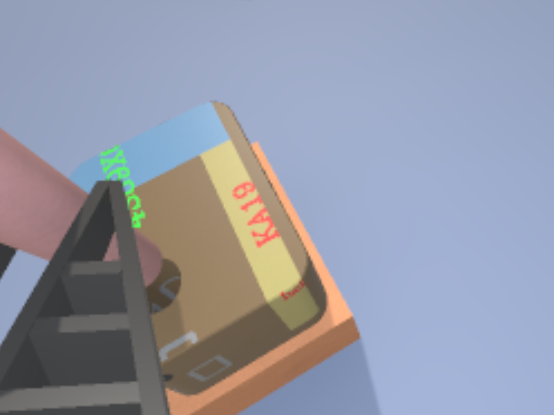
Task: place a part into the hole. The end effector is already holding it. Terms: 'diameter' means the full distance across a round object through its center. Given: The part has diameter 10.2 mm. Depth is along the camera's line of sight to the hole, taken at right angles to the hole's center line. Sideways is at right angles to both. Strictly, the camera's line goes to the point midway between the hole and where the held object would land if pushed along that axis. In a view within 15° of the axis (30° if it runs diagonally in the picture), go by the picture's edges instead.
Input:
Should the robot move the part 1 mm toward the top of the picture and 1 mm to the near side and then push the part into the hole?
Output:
No. That move goes the wrong way. Tilt the part's tail end 2.8 degrees toward the top of the picture and 13.3 degrees to the far side, pivoting on its tip. Move the part 1 mm toward the bottom of the picture and 1 mm to the near side. Then guide it straight in.
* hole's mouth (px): (153, 285)
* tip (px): (136, 263)
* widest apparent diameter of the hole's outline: 62 px
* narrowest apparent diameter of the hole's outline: 48 px
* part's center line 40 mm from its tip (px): (45, 213)
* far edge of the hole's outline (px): (134, 271)
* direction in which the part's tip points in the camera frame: [-0.05, 0.42, 0.91]
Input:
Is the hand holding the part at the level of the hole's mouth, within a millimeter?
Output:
no
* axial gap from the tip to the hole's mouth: 9 mm
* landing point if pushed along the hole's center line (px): (155, 278)
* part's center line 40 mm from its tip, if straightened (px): (10, 168)
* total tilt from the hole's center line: 13.6 degrees
